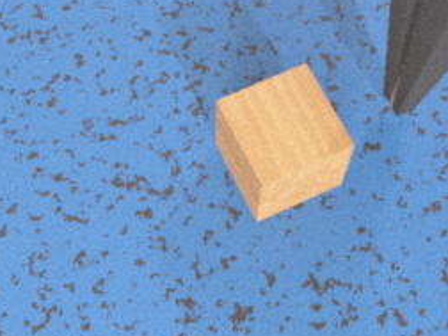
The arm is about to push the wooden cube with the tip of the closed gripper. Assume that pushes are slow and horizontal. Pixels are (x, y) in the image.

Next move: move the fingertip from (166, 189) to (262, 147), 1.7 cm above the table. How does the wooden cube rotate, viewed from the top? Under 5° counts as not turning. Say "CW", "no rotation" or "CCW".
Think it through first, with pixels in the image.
In the image, it goes mostly right.
The center of mass is at (280, 144). Projected to the push's height, it's at (281, 140).
The push's line passes through the center of mass.
Pushing right, through the center of mass, slides it with almost no turn.
Answer: no rotation
